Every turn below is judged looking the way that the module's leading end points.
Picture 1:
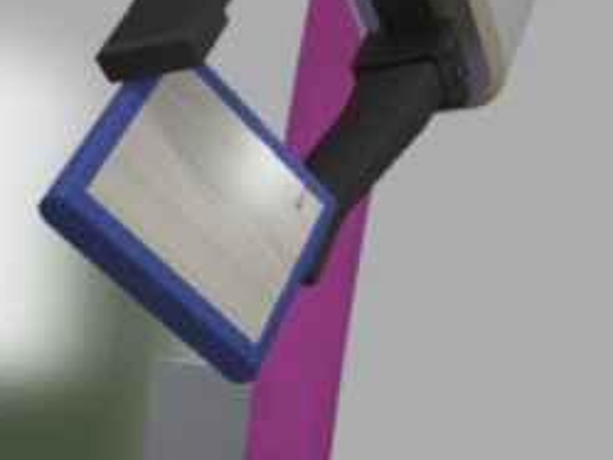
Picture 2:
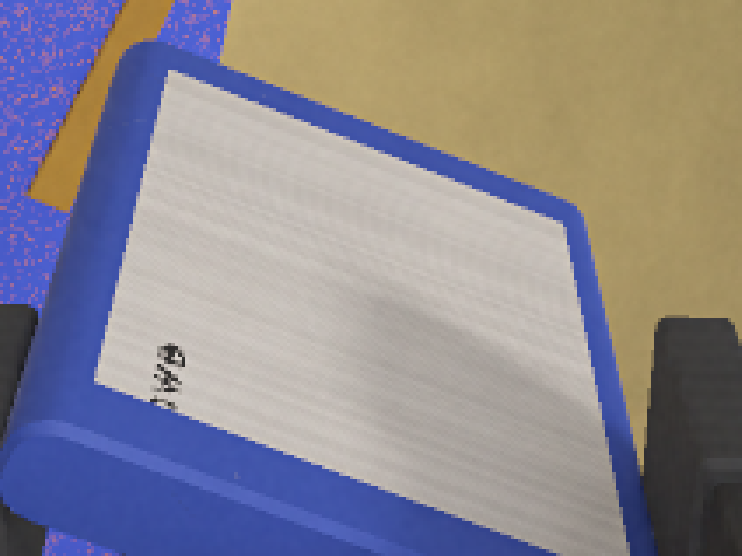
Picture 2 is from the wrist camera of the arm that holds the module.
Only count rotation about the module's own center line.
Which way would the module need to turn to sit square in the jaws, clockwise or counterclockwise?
counterclockwise
